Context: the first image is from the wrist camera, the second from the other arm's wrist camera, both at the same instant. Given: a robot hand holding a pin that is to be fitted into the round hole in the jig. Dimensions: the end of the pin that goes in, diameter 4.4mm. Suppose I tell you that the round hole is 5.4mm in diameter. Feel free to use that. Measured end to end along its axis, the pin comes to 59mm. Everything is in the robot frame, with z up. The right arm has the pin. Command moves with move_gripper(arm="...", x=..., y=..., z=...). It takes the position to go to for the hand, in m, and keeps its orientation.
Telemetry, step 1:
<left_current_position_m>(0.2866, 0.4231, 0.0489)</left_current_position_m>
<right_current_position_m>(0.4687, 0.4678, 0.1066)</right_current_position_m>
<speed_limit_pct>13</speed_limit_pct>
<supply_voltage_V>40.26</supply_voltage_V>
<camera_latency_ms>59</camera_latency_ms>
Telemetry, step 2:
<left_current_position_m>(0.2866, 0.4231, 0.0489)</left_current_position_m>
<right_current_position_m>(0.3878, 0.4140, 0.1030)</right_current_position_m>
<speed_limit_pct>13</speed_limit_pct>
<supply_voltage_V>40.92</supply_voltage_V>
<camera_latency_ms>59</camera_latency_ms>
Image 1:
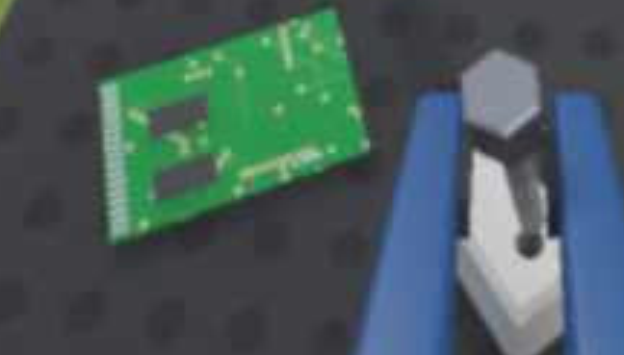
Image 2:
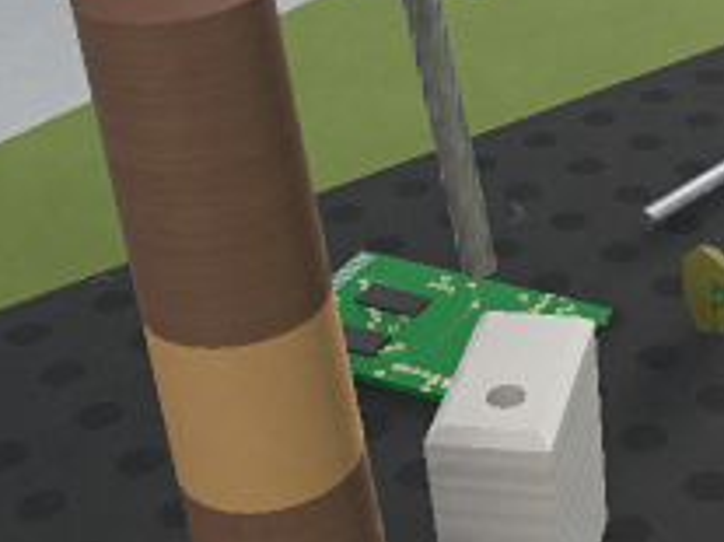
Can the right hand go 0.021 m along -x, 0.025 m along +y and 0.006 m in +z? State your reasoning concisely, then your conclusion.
Now at (0.3878, 0.4140, 0.1030)
Move by (-0.0210, 0.0250, 0.0060)
x: 0.3878 - 0.0210 = 0.3668
y: 0.4140 + 0.0250 = 0.4390
z: 0.1030 + 0.0060 = 0.1090
So: move_gripper(arm="right", x=0.3668, y=0.4390, z=0.1090)
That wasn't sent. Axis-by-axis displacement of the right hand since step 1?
(-0.0809, -0.0538, -0.0036)
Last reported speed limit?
13%
